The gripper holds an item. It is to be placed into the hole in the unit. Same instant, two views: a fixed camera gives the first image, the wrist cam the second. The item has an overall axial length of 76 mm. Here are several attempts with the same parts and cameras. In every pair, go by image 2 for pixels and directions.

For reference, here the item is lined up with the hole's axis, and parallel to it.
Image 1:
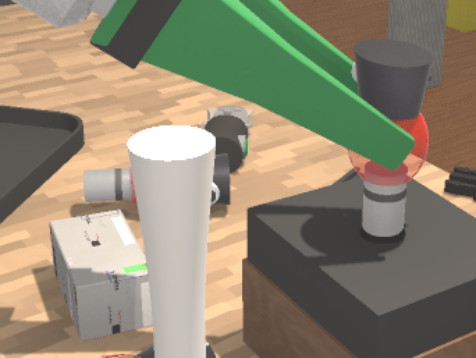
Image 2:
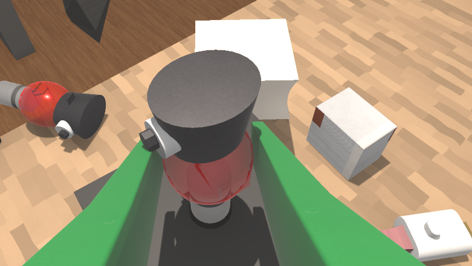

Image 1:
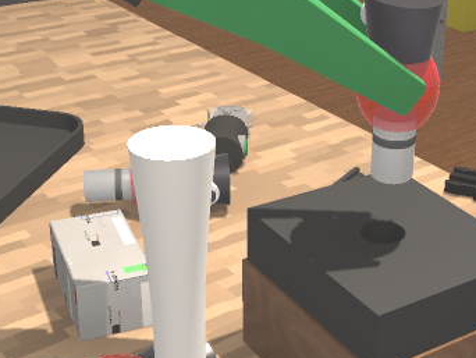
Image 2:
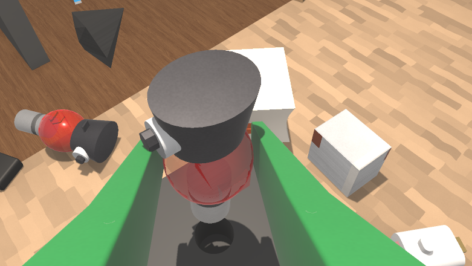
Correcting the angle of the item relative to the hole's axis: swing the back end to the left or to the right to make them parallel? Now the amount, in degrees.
Left, 2°
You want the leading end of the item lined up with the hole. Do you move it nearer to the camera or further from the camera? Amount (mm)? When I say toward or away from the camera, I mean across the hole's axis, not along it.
Nearer, 2.3 mm
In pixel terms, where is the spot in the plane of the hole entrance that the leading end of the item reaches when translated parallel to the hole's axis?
[213, 229]

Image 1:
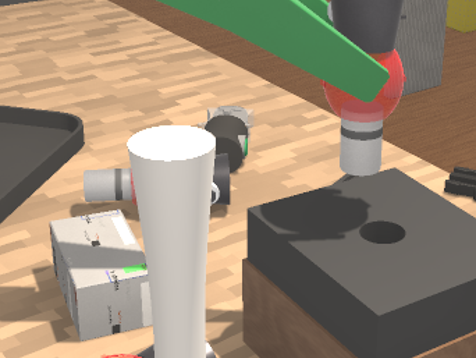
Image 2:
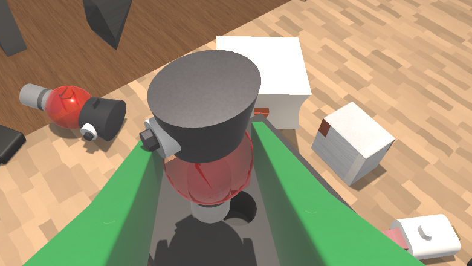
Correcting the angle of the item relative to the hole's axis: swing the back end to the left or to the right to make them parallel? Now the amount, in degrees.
Right, 3°
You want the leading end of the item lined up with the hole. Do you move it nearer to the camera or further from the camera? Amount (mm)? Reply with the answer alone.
Further, 11.9 mm
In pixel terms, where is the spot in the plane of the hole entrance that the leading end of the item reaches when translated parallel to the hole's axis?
[209, 226]

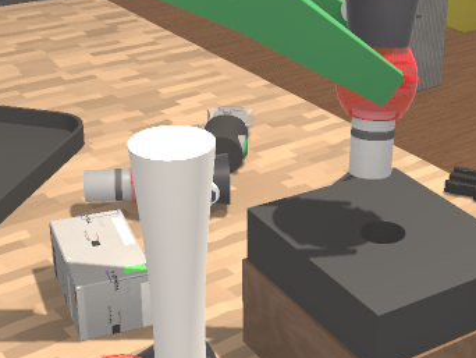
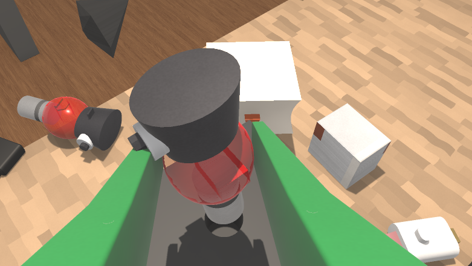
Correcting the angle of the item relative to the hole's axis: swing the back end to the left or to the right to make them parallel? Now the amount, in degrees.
Right, 9°
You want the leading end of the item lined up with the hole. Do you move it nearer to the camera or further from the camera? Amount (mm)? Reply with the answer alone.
Further, 6.5 mm
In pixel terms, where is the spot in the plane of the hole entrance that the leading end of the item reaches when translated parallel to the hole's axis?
[224, 230]

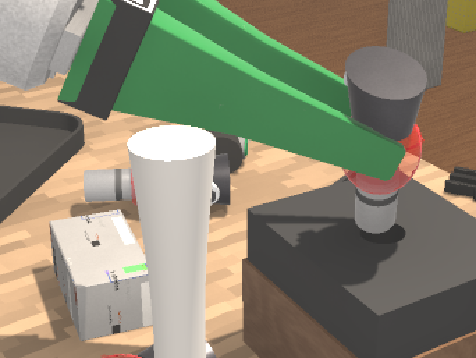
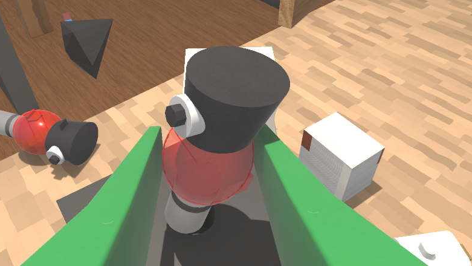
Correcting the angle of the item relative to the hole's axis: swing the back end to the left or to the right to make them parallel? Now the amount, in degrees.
Left, 16°
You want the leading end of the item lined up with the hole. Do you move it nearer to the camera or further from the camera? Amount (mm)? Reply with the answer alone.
Further, 2.8 mm
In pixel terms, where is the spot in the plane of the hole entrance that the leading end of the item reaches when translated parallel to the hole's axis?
[185, 221]
